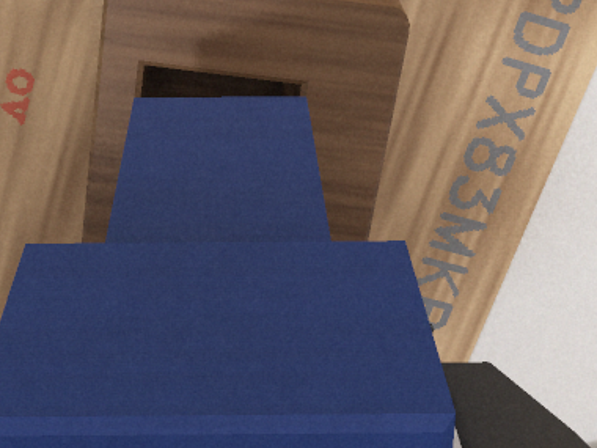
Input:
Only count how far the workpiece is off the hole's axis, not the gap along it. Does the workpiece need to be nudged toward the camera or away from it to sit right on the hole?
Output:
Away from it
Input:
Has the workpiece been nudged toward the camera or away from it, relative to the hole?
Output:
Toward it
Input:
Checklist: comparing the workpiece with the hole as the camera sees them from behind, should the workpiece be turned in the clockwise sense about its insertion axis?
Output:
Yes
